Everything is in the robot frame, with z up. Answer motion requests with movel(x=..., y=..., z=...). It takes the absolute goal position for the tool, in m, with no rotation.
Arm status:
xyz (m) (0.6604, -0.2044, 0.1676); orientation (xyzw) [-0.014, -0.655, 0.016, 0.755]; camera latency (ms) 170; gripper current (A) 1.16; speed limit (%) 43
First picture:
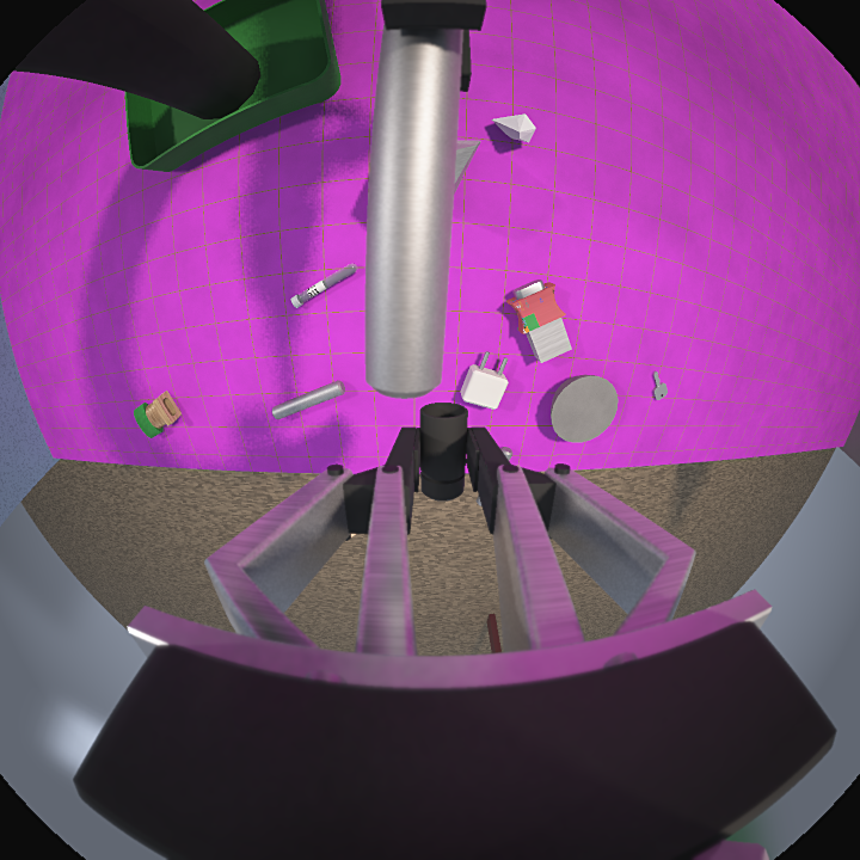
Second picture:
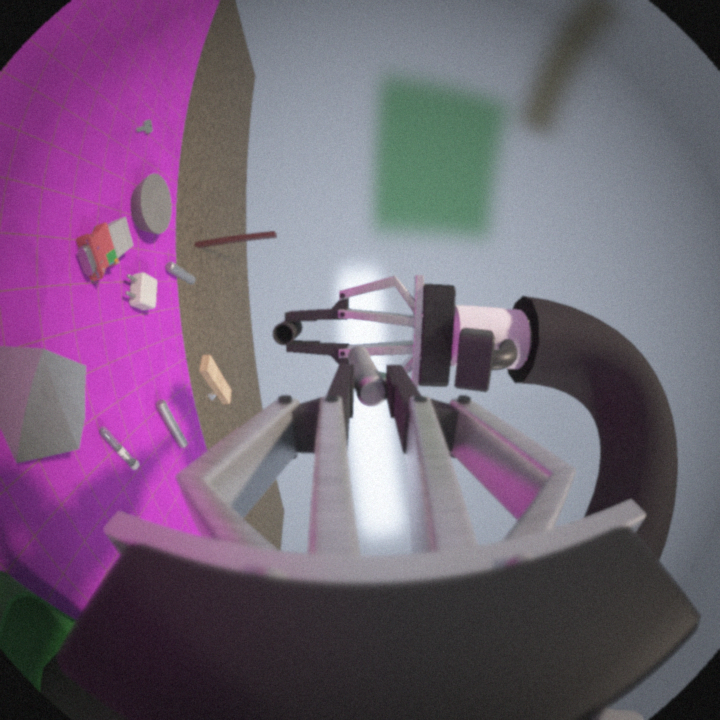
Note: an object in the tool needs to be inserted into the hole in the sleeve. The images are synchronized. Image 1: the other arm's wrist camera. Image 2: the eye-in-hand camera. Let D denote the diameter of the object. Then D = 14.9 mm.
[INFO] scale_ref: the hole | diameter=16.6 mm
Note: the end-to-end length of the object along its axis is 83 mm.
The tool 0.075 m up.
movel(x=0.6604, y=-0.2044, z=0.2426)
